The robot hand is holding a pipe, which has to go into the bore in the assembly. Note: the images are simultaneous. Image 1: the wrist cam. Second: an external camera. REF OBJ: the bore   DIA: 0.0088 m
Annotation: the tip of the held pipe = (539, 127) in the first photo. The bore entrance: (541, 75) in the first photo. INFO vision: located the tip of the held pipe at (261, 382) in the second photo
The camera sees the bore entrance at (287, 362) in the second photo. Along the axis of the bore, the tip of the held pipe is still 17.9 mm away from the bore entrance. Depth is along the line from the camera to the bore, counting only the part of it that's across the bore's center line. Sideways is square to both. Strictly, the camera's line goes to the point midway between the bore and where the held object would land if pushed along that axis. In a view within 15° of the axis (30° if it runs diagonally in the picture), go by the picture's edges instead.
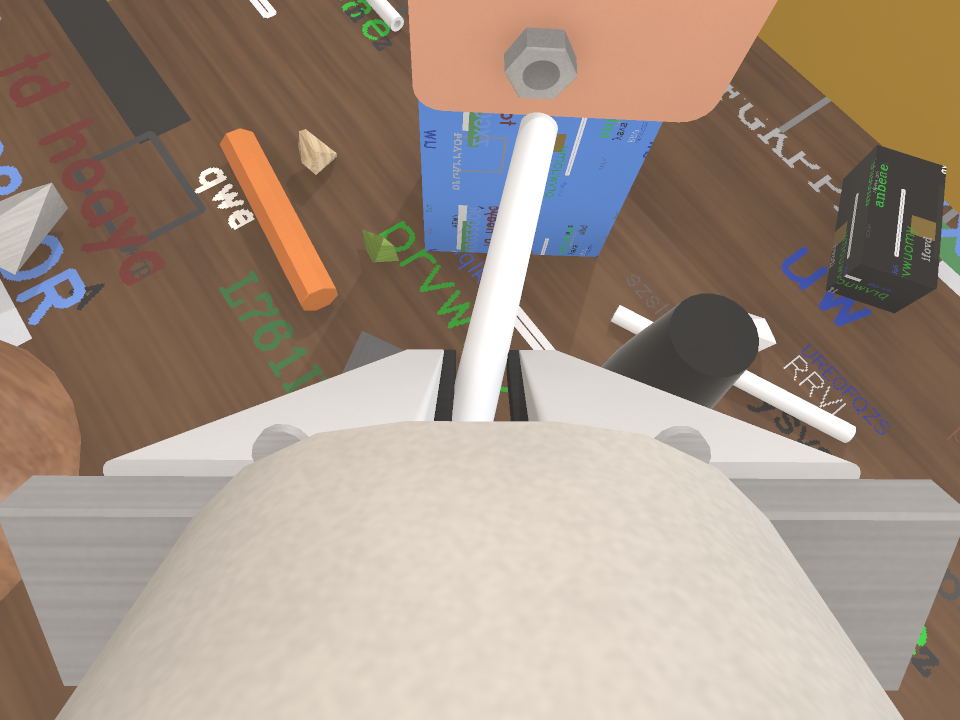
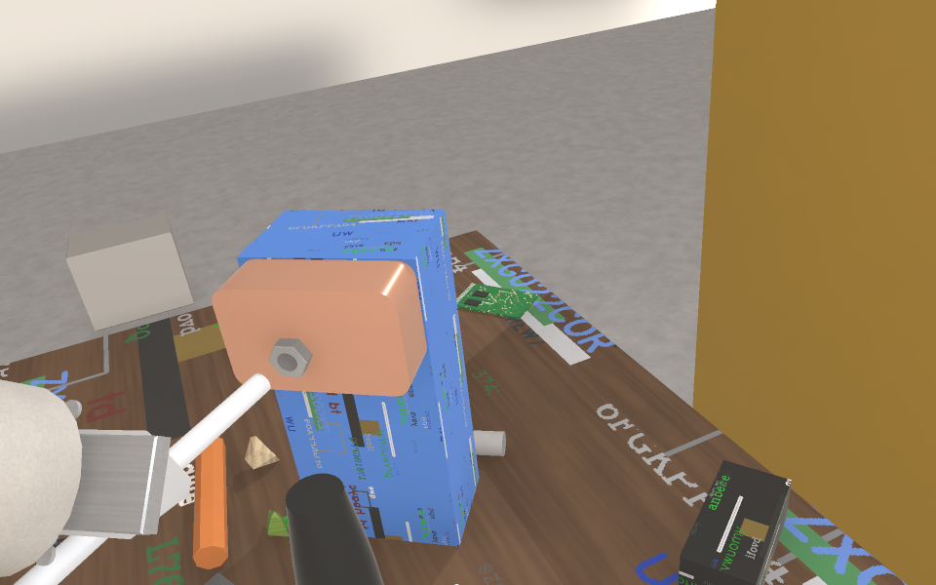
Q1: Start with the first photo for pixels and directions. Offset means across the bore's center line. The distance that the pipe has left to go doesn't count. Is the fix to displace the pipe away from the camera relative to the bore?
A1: Yes

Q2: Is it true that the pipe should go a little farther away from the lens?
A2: Yes
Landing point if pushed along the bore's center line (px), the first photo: (536, 64)
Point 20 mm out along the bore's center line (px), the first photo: (544, 145)

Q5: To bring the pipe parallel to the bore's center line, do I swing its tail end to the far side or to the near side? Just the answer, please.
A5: Far side

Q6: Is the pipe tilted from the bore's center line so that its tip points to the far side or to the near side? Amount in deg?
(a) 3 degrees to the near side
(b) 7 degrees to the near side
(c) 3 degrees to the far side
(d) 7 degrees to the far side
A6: c
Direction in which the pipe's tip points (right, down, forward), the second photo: [0.42, -0.47, 0.77]
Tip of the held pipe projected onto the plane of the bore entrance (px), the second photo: (281, 355)
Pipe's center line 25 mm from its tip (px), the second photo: (216, 422)
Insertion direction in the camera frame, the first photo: [0.00, -0.93, 0.36]
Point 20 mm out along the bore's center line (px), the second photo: (264, 392)
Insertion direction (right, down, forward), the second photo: [0.22, -0.50, 0.84]
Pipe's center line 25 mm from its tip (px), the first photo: (516, 222)
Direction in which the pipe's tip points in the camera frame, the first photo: [0.22, -0.90, 0.37]

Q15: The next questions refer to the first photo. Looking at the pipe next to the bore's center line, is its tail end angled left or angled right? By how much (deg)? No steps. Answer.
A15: Left, 12 degrees

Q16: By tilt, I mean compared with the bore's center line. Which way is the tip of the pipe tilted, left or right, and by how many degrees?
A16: Right, 12 degrees
